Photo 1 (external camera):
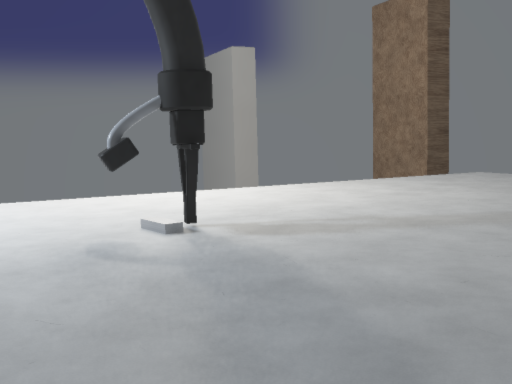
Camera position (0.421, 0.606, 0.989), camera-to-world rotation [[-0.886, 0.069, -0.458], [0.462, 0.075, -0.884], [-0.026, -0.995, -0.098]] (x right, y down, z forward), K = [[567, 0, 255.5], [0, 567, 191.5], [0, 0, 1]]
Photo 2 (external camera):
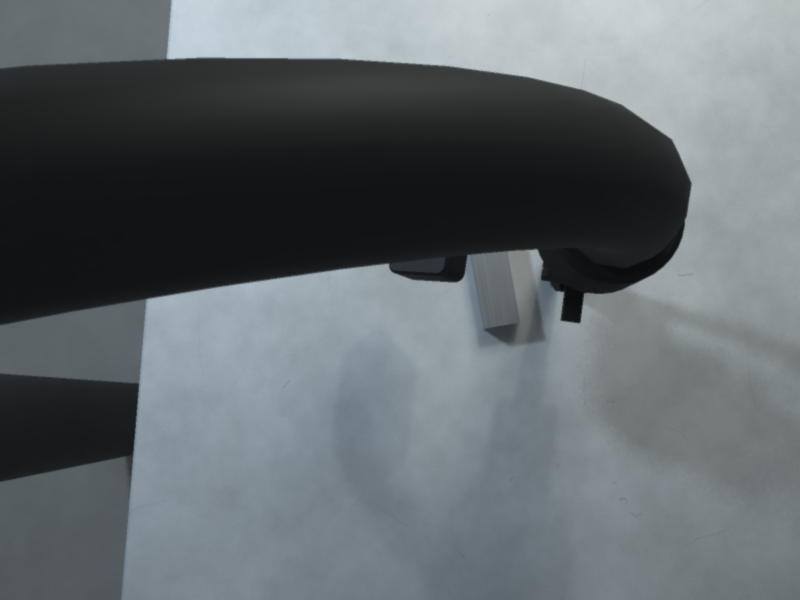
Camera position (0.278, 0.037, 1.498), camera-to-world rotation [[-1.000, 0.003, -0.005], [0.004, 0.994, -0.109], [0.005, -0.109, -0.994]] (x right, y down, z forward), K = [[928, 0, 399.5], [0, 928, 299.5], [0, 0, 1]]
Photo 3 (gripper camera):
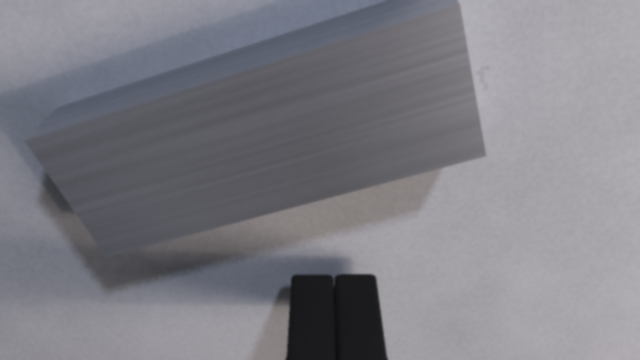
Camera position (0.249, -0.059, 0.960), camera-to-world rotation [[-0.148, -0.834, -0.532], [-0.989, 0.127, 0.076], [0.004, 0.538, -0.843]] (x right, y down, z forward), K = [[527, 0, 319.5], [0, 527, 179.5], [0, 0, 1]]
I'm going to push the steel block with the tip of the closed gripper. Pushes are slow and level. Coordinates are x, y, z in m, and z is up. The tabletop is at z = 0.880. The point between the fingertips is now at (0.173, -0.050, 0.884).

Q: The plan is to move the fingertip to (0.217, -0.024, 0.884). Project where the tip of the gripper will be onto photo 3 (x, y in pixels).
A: (133, 121)

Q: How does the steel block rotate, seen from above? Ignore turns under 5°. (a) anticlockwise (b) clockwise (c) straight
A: b
